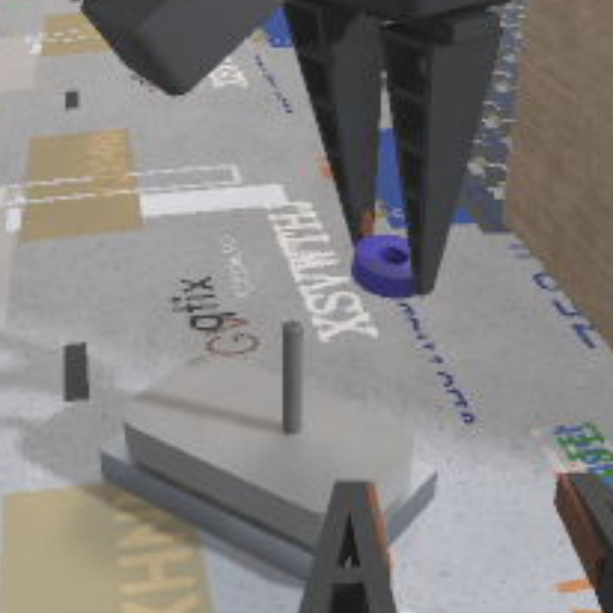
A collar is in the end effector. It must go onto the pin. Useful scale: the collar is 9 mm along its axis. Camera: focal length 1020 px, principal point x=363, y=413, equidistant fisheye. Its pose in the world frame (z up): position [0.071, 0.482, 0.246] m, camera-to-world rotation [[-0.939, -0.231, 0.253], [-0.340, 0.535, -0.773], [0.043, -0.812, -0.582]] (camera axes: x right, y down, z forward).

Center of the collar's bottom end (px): x=389, y=276
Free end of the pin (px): x=292, y=324
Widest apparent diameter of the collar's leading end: 77 px
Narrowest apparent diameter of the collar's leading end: 43 px
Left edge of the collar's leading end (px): x=351, y=271
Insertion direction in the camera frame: [-0.04, 0.81, 0.58]
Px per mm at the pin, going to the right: 3.0
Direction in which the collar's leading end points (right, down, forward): [-0.13, 0.73, 0.67]
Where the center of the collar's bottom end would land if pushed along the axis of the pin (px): x=388, y=286
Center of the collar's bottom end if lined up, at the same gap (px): x=292, y=313
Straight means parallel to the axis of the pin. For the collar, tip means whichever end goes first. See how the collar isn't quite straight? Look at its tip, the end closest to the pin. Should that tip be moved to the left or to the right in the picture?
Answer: Right
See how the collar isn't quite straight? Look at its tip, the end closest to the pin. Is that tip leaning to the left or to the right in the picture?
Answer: Left
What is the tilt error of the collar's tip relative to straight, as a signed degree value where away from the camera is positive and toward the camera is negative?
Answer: +6.6°
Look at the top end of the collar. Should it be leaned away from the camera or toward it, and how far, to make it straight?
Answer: Away from the camera, 6.6 degrees
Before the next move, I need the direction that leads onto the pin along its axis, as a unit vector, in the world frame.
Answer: [0.00, 0.00, -1.00]
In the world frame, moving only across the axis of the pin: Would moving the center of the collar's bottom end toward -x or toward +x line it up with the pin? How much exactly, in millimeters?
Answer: +x, 20.9 mm
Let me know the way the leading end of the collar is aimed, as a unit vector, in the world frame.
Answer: [0.12, -0.08, -0.99]
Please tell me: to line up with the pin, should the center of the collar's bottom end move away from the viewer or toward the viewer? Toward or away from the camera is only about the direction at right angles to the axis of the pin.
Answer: Toward
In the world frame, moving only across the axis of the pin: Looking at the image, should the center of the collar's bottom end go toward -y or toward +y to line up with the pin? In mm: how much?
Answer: +y, 37.8 mm
